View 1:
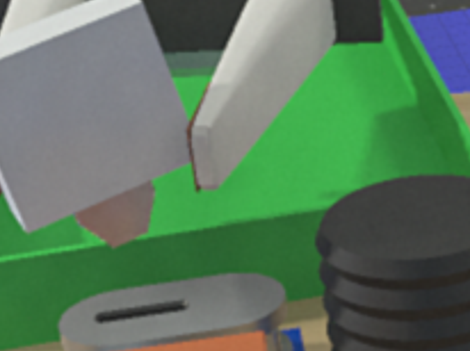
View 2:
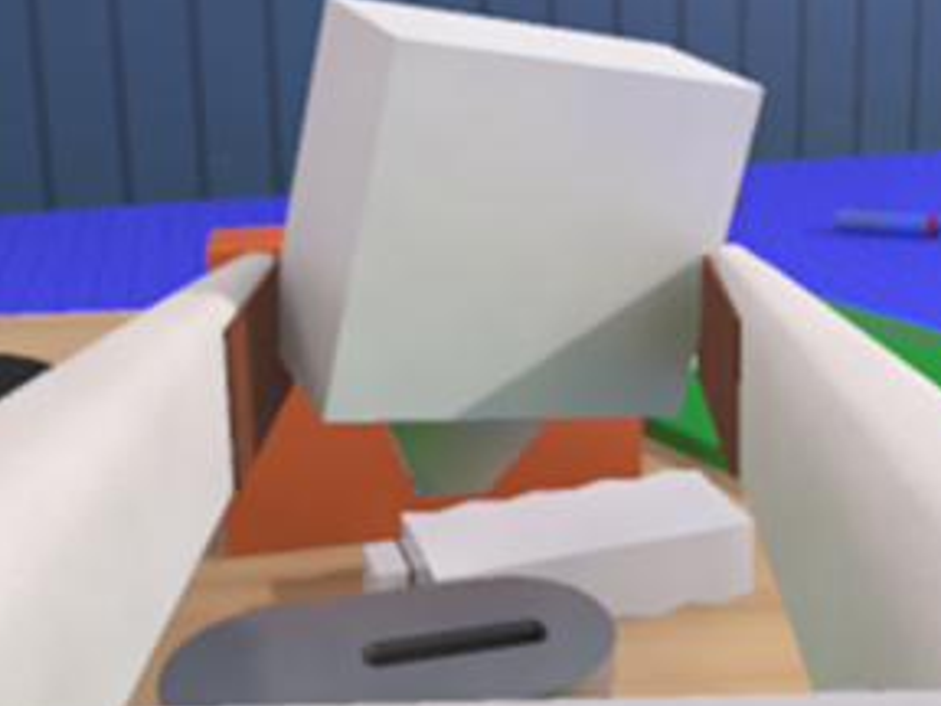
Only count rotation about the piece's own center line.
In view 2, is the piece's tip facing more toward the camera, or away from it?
away

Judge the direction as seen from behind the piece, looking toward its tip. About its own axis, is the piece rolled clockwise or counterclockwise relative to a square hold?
counterclockwise
